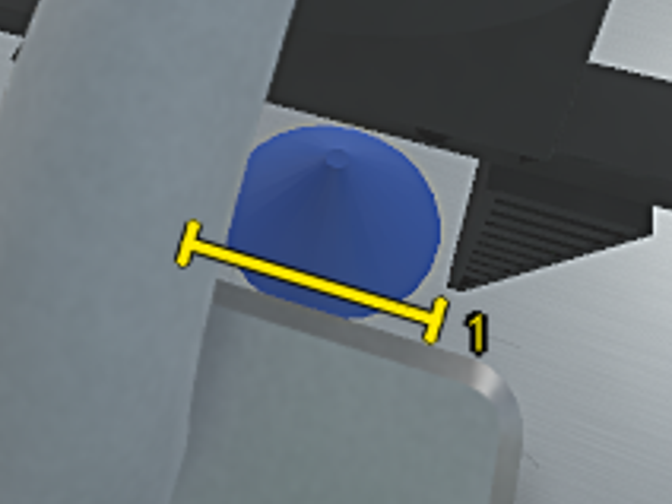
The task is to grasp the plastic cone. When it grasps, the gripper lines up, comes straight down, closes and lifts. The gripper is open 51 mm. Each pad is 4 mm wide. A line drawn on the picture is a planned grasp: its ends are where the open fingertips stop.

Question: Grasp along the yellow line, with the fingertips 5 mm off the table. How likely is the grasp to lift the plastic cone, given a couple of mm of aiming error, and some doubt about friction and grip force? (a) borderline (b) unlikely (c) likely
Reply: b
